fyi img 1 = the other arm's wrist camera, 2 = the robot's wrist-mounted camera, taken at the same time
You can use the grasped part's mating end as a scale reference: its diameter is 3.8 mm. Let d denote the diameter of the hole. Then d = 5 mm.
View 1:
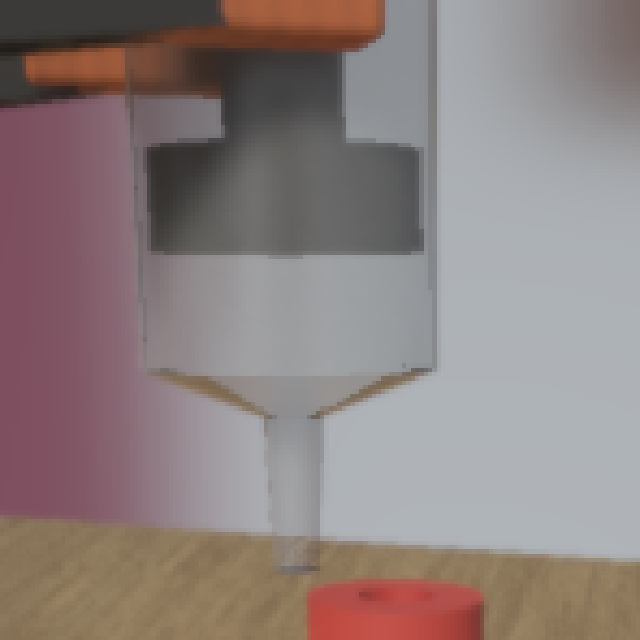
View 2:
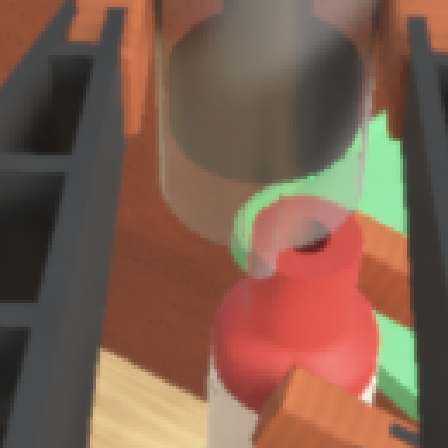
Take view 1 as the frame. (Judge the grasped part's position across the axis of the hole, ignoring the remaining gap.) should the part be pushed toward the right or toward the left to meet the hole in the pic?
toward the right

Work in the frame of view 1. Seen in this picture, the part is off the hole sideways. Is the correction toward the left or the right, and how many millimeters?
Toward the right, 7 mm

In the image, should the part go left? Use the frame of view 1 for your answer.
No

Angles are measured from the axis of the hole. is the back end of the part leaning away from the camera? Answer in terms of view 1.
yes

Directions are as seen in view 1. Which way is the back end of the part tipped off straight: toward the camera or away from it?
The back end is tipped away from the camera.

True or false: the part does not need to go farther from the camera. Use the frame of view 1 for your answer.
True

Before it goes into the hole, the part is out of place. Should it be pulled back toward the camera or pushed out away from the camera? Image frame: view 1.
Pulled back

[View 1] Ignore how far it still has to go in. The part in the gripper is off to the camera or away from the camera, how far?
Away from the camera, 3 mm.
